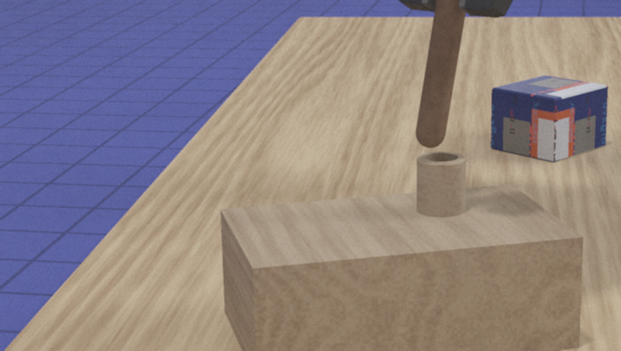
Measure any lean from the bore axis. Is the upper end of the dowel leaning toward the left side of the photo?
No
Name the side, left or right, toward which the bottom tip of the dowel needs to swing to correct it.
right
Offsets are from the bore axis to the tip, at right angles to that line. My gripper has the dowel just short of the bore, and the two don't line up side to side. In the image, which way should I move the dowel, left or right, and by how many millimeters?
Right, 3.0 mm
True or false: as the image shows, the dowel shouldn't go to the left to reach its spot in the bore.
True
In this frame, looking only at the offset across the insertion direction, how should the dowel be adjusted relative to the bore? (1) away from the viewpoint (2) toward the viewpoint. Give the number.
1
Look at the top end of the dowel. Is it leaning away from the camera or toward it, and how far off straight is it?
Toward the camera, 3 degrees
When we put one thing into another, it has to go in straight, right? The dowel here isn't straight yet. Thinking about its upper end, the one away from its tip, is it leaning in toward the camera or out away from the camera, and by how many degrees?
In toward the camera, 3 degrees.
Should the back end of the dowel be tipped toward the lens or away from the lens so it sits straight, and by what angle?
Away from the lens, 3°
